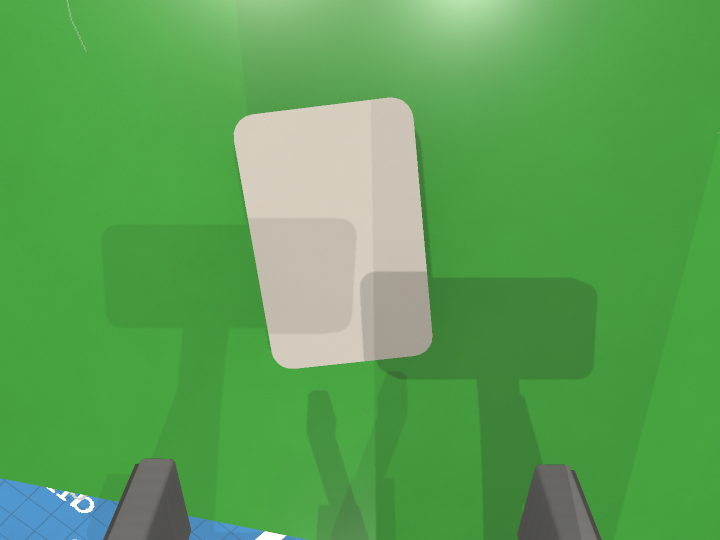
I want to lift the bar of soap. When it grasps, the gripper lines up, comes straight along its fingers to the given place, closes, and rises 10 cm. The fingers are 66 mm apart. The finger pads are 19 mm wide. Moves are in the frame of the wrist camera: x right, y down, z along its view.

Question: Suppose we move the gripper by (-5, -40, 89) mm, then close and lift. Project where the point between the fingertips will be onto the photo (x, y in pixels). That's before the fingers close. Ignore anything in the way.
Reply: (341, 283)

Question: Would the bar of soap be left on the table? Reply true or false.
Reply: false

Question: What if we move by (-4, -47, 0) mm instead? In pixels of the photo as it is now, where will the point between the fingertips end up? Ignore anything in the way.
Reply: (331, 253)

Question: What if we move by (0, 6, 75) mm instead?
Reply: (356, 423)

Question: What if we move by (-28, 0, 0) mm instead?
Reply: (211, 498)
